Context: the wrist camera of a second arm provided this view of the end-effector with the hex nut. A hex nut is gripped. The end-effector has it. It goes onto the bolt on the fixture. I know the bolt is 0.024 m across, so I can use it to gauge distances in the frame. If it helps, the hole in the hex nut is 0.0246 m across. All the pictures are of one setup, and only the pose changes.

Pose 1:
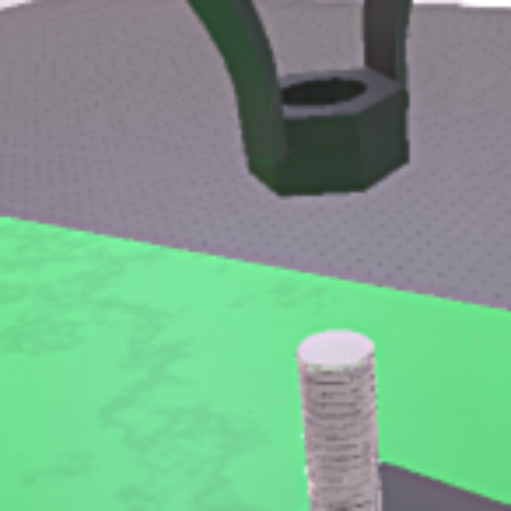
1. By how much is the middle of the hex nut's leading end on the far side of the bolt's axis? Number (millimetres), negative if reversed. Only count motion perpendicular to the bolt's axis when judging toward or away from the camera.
7

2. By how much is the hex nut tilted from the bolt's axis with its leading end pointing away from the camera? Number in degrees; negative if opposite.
2

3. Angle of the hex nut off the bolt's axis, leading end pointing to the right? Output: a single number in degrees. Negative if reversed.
2

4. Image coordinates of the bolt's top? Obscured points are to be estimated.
(335, 347)

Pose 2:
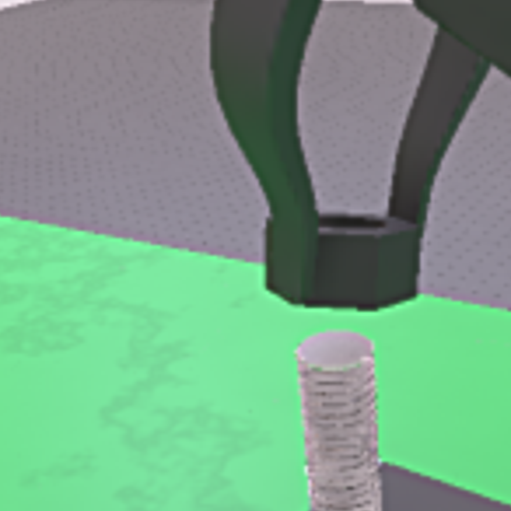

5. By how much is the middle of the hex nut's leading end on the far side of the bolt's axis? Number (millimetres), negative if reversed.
2

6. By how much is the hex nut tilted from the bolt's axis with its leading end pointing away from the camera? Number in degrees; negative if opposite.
-12

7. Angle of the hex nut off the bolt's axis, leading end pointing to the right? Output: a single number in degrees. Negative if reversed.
-6

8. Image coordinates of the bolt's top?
(335, 347)

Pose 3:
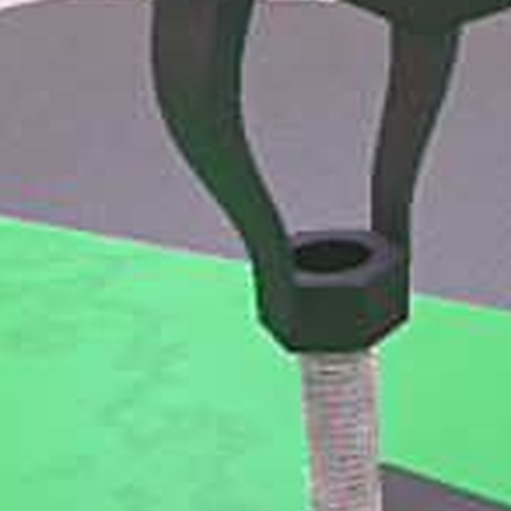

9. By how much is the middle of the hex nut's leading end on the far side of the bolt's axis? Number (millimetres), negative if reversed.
0

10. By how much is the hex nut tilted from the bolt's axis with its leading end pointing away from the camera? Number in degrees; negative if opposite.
0

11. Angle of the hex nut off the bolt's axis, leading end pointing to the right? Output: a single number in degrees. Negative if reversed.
0

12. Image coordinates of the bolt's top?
(335, 347)

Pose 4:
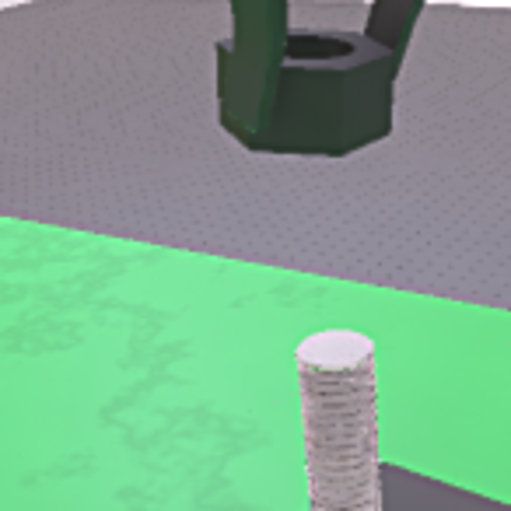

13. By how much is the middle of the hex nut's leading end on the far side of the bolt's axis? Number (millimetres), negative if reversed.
-2

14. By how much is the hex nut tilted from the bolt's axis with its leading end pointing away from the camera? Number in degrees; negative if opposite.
2

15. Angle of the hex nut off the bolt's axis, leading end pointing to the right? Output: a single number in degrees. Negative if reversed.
-5

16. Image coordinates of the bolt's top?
(335, 347)

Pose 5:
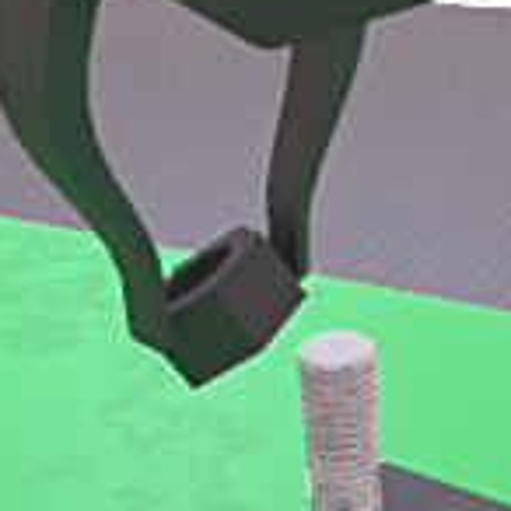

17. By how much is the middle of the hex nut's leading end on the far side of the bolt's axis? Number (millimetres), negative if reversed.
-20

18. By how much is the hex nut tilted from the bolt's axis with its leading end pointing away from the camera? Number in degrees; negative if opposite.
-5

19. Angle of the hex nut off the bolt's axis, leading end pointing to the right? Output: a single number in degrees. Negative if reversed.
30

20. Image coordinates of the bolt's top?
(335, 347)
